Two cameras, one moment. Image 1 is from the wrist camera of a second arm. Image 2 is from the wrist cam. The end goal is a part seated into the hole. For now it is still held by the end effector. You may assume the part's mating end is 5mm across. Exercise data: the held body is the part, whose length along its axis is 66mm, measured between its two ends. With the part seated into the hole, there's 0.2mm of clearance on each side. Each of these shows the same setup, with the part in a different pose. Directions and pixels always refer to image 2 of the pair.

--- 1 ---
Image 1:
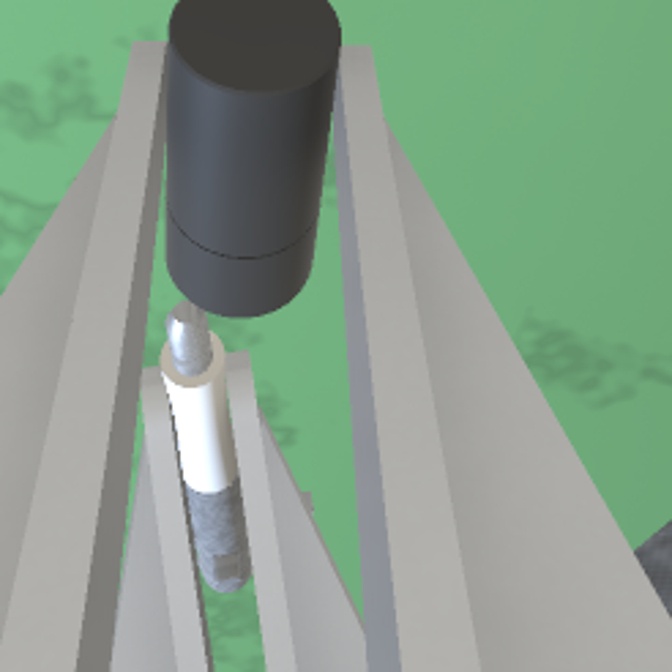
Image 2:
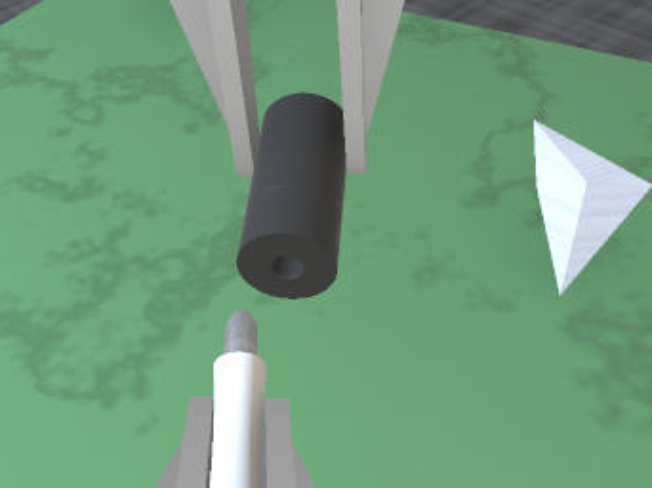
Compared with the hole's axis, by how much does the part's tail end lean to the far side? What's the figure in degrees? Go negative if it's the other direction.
-1
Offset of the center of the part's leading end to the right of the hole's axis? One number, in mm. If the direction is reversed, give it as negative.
-6.0
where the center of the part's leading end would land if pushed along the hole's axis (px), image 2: (250, 263)

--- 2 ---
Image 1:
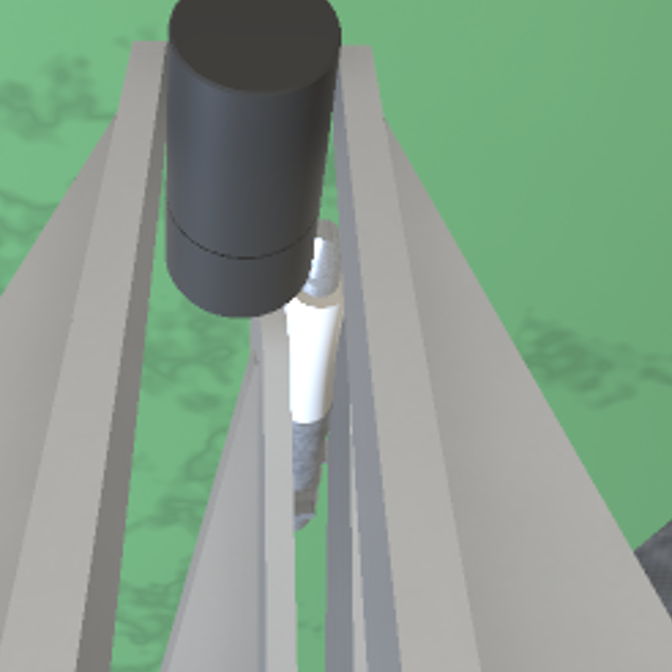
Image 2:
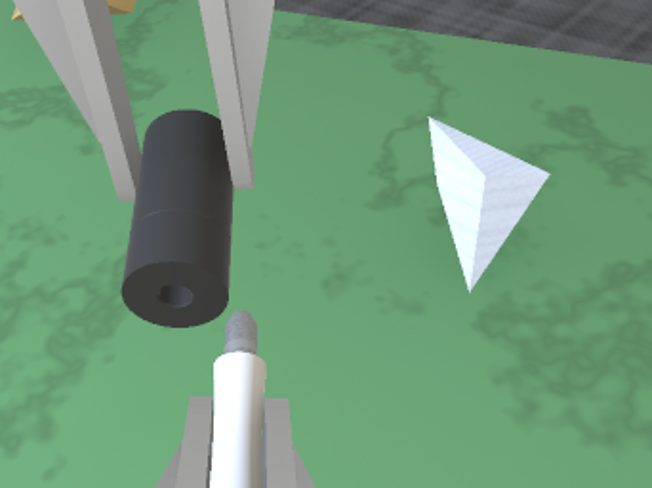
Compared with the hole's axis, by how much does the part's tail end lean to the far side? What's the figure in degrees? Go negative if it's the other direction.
0
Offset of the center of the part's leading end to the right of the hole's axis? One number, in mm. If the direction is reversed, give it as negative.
10.7
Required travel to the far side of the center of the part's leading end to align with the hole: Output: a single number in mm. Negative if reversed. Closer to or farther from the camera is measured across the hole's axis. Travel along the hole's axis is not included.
-2.0
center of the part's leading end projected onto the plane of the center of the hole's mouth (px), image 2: (241, 308)

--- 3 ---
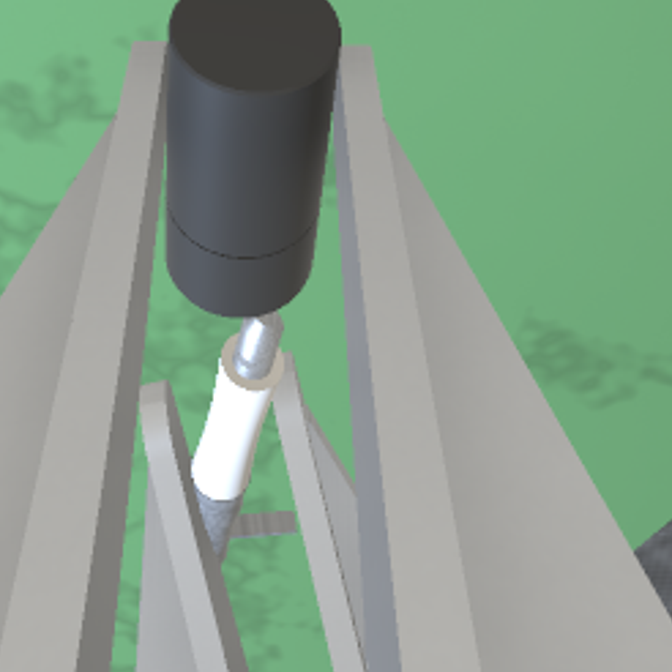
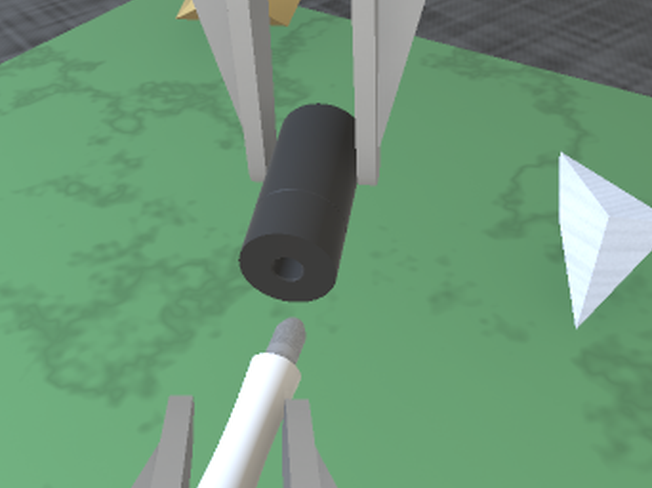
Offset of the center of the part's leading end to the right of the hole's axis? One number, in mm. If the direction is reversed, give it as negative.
3.4
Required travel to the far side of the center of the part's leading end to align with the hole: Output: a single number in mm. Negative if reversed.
1.3
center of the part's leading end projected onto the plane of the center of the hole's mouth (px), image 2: (308, 269)

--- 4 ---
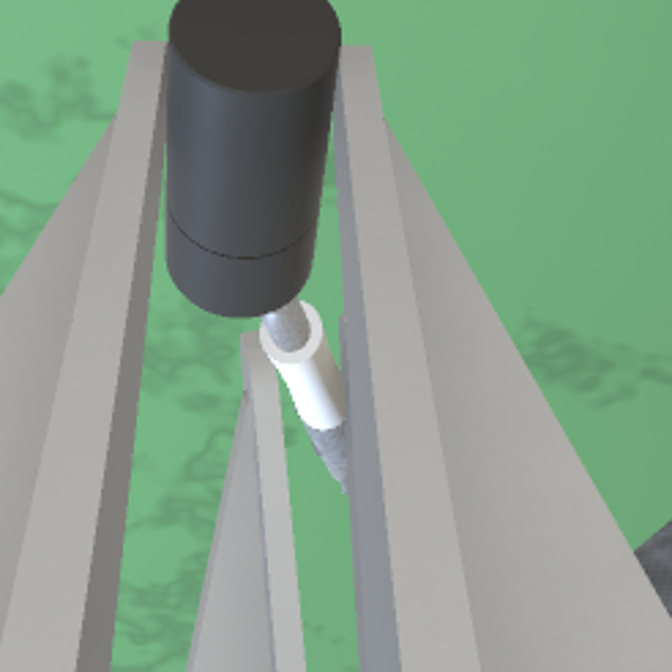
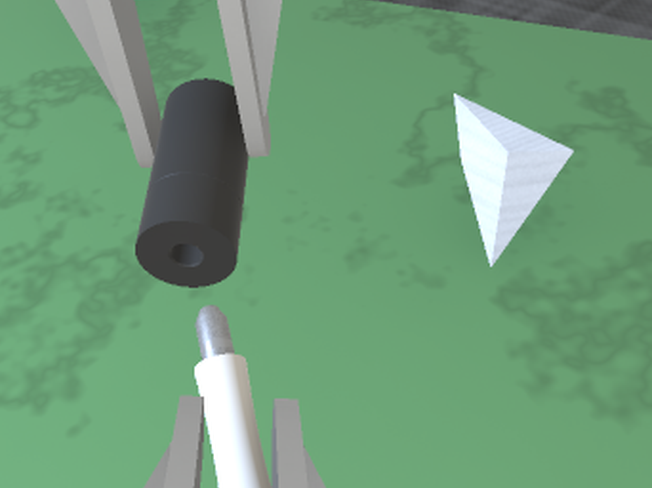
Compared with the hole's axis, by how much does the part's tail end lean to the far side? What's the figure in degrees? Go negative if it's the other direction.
7
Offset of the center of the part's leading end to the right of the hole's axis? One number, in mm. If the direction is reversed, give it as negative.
4.8
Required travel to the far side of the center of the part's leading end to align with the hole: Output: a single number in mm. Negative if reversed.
0.8
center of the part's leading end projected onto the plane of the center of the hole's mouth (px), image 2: (215, 256)

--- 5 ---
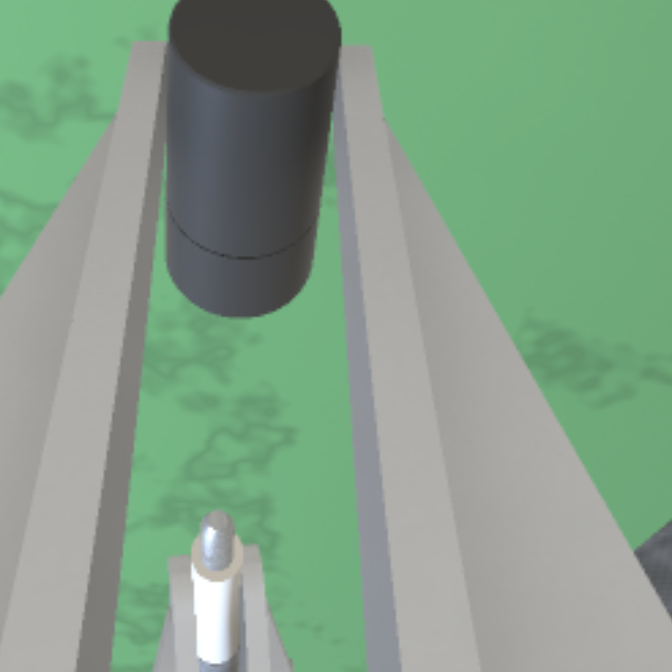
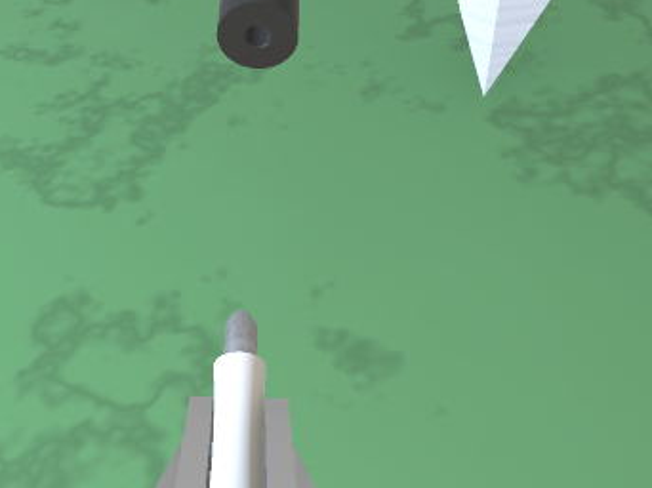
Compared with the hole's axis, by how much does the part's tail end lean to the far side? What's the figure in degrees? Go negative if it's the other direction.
-3
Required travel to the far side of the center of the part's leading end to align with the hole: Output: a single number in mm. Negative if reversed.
-2.0
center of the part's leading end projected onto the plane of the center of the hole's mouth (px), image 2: (257, 44)

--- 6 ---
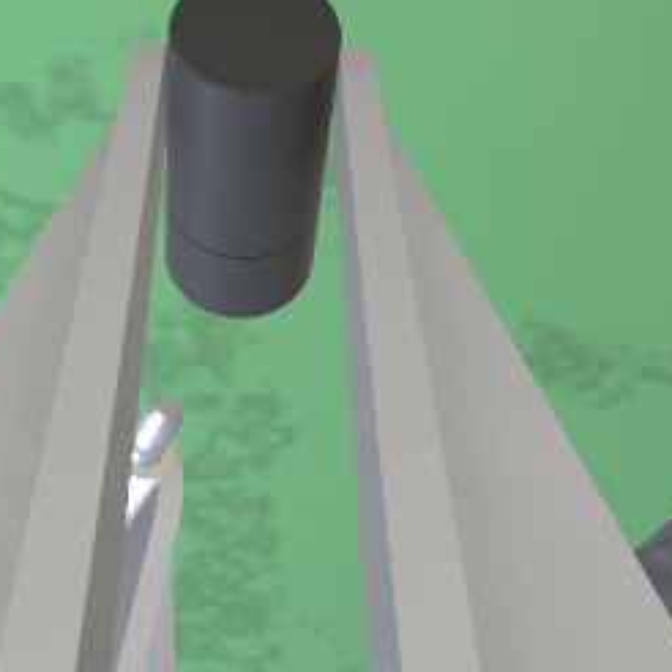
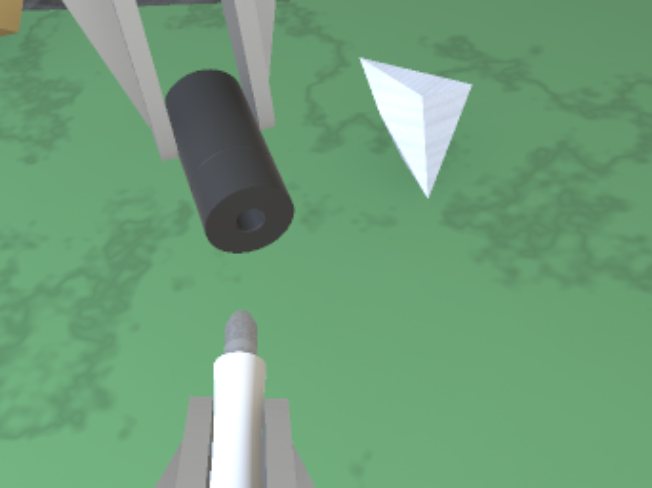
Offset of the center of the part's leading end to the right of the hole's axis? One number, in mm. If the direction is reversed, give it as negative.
-6.9
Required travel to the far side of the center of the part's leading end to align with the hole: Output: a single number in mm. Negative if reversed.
6.0
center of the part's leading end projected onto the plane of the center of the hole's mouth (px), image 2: (205, 212)
